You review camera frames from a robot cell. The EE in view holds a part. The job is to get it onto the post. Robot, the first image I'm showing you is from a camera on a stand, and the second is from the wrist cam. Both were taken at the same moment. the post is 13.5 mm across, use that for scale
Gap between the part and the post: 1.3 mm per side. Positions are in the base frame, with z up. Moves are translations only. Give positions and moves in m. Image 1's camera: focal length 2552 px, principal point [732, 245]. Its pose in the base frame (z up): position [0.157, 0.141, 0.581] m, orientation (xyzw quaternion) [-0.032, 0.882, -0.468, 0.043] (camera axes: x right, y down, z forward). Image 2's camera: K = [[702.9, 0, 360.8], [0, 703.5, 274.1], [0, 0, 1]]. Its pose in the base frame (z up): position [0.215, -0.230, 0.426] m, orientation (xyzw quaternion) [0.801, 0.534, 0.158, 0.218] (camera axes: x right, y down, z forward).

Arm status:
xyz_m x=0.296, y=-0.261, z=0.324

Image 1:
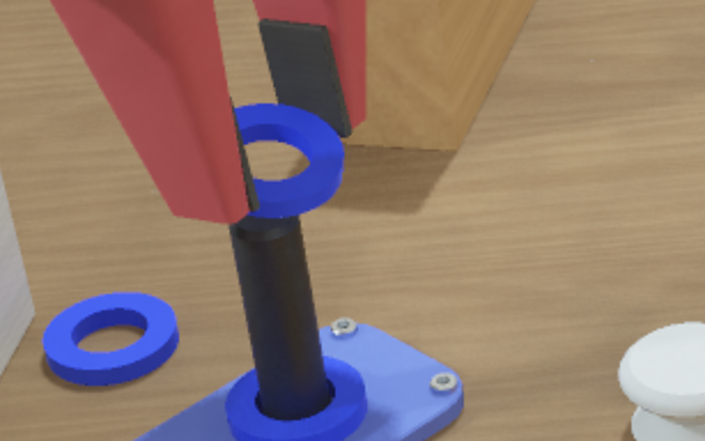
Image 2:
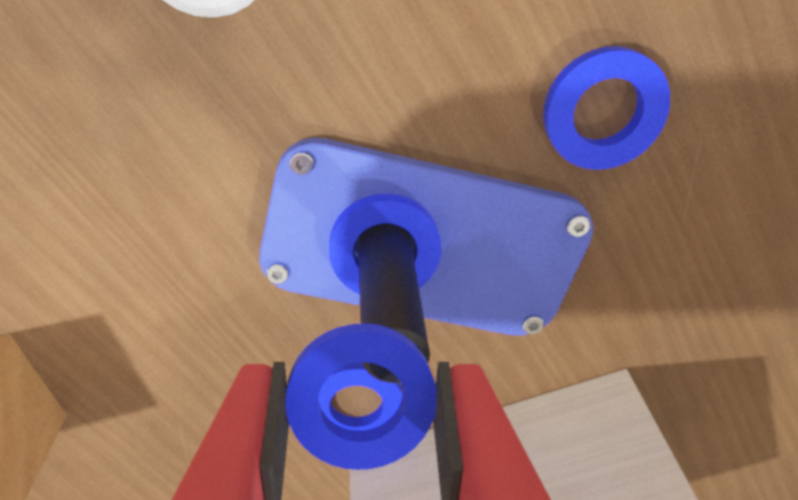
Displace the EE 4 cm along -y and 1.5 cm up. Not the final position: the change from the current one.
x=0.000, y=-0.040, z=0.015

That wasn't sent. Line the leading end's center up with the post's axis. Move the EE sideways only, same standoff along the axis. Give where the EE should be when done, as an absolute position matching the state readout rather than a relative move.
x=0.296, y=-0.253, z=0.324
